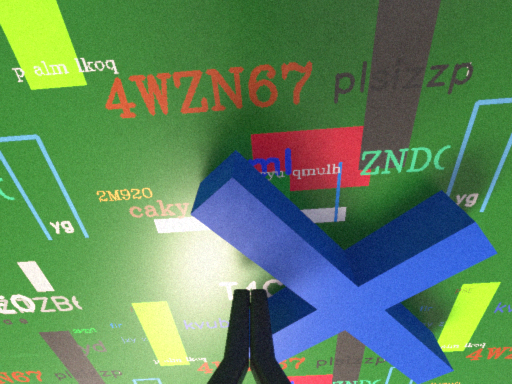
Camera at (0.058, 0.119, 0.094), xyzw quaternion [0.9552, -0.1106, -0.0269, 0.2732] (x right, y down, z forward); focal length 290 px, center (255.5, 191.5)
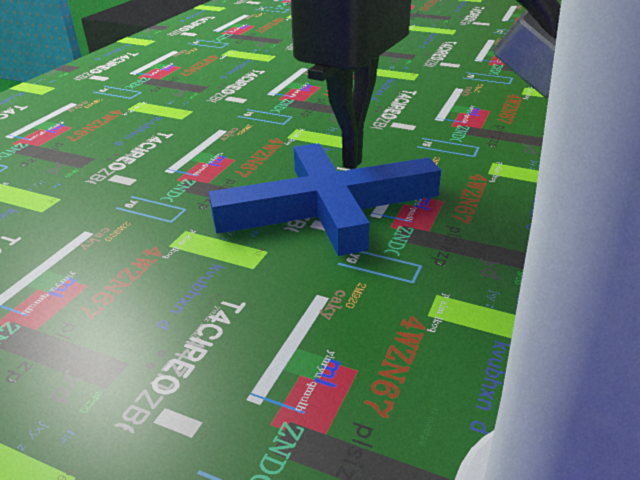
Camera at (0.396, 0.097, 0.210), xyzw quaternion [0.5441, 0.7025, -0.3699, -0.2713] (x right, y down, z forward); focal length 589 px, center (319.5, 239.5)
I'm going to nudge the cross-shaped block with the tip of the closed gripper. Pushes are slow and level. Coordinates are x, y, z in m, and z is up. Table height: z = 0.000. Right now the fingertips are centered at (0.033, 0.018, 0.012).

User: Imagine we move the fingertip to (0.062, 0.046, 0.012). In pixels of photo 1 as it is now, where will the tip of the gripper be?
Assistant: (309, 234)

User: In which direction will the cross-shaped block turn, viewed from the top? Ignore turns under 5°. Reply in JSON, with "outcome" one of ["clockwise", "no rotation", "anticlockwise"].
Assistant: {"outcome": "clockwise"}

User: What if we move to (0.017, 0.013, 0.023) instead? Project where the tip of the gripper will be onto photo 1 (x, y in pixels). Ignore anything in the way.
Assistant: (215, 332)

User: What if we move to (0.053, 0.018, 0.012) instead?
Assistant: (297, 288)

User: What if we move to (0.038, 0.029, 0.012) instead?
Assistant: (257, 277)

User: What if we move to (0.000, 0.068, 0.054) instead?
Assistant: (59, 332)
